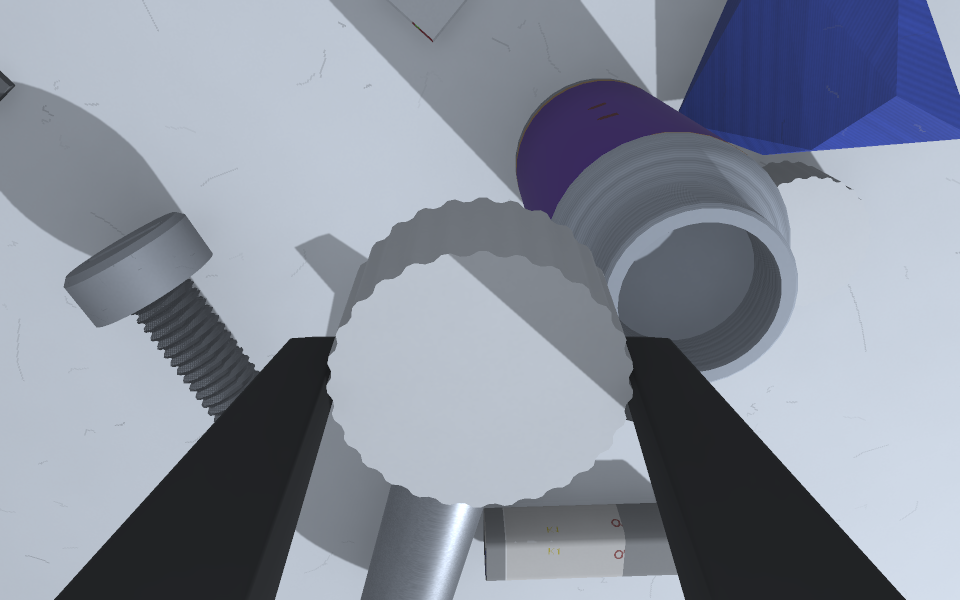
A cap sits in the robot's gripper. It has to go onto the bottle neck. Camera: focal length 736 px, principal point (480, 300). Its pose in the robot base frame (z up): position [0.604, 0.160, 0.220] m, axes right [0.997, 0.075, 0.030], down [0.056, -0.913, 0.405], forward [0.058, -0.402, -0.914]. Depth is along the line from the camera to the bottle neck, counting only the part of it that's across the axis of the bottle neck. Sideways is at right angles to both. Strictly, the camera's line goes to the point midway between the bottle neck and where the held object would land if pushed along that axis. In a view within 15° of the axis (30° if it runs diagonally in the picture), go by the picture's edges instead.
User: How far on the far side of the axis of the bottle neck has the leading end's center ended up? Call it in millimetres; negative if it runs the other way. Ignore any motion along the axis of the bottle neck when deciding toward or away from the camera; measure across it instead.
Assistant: -18.0

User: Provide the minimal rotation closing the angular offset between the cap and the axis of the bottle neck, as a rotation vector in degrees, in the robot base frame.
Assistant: [-4, 1, 0]

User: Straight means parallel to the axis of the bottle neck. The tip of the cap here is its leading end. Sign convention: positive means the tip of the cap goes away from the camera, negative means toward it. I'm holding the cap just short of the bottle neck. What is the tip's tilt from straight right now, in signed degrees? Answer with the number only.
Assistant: -3

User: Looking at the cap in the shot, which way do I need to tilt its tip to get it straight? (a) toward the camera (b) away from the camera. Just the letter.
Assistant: b

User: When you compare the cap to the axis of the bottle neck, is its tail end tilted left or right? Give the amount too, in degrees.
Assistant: 3 degrees left

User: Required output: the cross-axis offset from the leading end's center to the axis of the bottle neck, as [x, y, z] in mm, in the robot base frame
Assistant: [38.8, 0.4, 0.0]

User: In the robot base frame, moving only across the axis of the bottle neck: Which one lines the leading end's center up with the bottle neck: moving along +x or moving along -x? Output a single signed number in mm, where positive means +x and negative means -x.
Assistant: 38.8

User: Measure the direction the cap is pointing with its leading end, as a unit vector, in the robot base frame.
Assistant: [0.03, 0.06, -1.00]

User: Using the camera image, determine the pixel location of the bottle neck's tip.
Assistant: (699, 300)

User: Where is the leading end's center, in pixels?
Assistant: (479, 321)

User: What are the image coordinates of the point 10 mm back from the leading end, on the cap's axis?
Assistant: (479, 355)

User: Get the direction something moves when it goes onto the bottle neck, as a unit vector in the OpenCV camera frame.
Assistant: [-0.03, -0.41, 0.91]

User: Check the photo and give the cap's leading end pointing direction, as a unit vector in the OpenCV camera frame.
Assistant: [0.00, -0.46, 0.89]

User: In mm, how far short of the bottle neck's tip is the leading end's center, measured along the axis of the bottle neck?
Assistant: 12.5 mm

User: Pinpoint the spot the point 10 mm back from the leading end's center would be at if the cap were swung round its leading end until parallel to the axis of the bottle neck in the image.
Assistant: (482, 351)

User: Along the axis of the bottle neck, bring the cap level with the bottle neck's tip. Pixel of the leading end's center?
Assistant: (477, 290)

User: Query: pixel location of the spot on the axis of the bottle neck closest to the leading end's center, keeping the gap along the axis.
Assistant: (723, 332)
